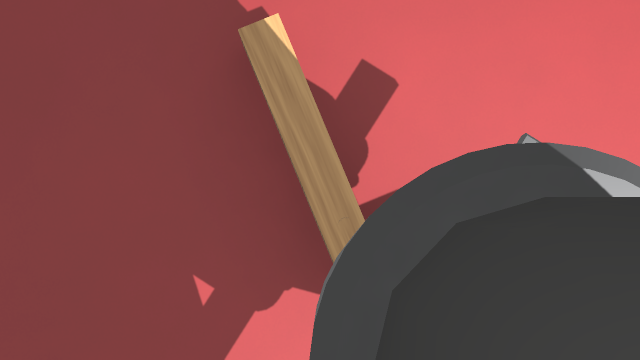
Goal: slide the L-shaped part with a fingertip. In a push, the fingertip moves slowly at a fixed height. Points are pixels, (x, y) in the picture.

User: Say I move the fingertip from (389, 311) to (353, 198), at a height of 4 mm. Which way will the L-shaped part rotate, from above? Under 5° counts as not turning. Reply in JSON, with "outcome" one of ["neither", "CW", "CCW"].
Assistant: {"outcome": "neither"}
